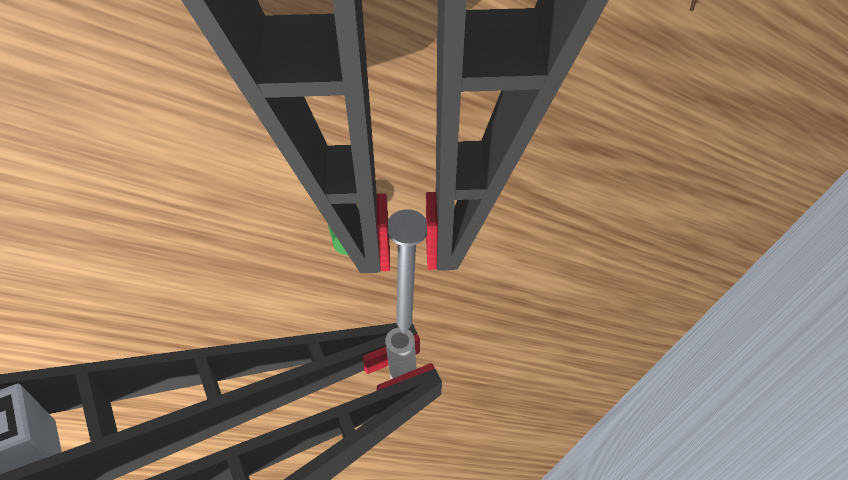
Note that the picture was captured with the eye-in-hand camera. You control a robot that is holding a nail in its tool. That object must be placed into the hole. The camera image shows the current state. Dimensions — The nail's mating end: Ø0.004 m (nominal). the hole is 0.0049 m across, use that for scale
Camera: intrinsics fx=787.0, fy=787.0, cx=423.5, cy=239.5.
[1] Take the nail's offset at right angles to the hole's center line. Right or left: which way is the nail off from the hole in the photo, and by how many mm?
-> Right, 1 mm
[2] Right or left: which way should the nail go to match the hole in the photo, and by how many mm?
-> Left, 1 mm
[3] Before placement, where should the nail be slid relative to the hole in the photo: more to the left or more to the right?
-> It should be slid more to the left.
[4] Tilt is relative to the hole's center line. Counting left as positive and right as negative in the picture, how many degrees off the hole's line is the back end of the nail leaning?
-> -3°
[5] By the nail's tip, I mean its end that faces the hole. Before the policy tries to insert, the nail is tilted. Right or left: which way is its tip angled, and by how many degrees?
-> Left, 3 degrees
